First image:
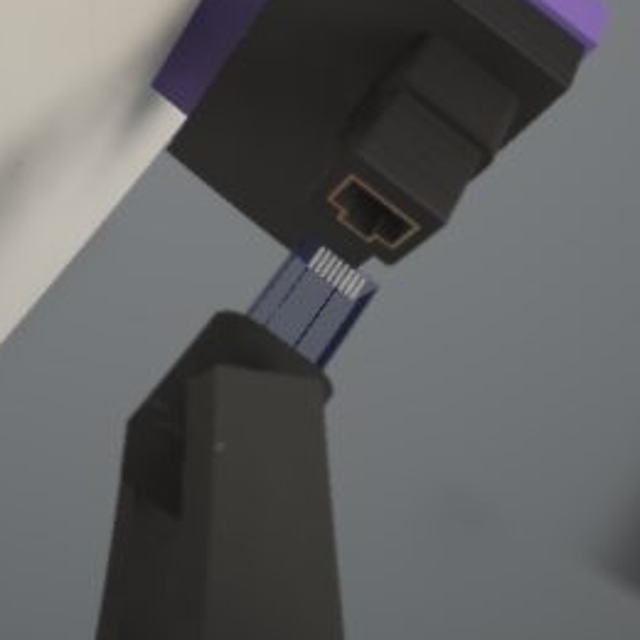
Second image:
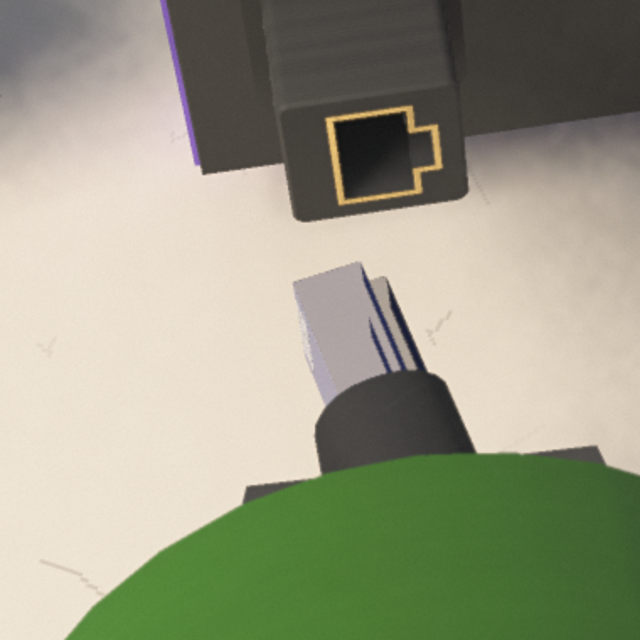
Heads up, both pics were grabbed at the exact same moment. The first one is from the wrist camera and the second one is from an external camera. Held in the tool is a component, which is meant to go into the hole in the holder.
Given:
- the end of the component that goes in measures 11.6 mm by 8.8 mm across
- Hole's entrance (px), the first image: (372, 212)
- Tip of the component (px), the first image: (337, 265)
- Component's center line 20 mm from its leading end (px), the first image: (253, 381)
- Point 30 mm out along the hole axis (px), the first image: (276, 359)
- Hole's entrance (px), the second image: (374, 155)
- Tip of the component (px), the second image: (331, 307)
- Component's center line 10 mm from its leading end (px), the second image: (365, 389)
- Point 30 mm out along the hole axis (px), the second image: (414, 410)
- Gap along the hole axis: 16.2 mm
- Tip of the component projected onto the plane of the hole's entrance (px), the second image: (312, 174)
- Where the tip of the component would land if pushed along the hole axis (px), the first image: (385, 189)

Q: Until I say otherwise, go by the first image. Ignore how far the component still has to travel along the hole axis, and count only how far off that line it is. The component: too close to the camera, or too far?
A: Too close

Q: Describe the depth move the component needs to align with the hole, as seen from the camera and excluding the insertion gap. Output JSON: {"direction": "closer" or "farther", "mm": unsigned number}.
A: {"direction": "farther", "mm": 6.3}

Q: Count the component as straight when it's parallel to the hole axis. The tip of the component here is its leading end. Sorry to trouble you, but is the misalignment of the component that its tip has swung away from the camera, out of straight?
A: No

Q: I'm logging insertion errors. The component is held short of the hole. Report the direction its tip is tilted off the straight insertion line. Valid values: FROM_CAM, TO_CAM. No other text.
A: TO_CAM
